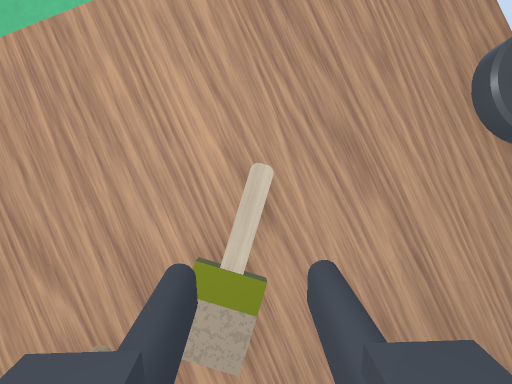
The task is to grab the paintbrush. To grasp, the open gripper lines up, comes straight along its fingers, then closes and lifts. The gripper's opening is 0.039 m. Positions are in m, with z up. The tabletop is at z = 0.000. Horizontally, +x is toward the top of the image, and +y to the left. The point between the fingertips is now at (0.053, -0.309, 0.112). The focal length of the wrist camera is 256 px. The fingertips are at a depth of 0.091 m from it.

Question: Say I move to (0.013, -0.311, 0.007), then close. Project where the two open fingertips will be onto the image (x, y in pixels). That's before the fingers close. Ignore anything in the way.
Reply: (229, 294) and (280, 293)

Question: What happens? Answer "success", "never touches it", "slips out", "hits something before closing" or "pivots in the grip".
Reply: hits something before closing

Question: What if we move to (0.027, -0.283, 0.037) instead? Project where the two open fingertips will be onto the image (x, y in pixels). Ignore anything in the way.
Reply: (181, 291) and (242, 289)

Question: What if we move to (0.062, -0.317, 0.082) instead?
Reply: (229, 248) and (310, 246)

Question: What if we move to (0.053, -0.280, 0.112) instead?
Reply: (116, 288) and (227, 285)

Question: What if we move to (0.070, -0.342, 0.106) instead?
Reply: (288, 236) and (388, 233)
